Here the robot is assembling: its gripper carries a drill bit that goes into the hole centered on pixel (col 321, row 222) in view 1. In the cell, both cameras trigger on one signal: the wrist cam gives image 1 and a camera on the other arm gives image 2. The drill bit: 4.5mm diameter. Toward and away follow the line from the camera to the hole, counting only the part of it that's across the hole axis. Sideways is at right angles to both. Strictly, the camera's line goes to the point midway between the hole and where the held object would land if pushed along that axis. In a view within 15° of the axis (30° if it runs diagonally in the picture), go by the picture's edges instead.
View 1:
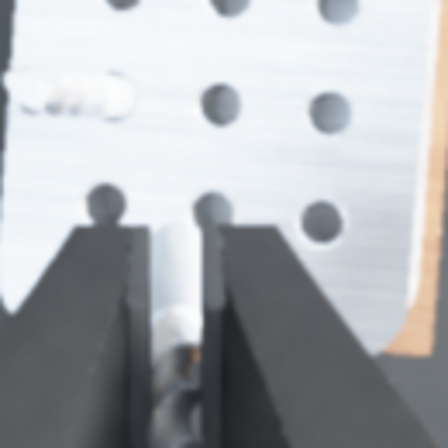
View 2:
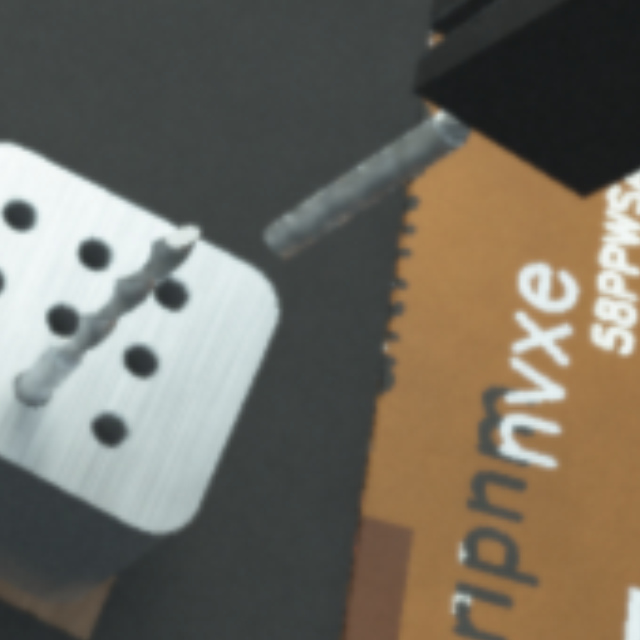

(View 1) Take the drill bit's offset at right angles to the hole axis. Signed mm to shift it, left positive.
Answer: -11 mm
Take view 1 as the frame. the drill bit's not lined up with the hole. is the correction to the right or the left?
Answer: to the right
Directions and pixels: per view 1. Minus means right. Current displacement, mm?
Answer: 11 mm
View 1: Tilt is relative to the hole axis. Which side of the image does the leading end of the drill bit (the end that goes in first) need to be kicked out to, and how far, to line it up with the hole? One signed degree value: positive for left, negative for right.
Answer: -7.5°
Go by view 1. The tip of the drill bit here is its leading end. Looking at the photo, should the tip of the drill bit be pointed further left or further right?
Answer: It should be pointed further right.
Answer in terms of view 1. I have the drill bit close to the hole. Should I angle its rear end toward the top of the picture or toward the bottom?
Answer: Top
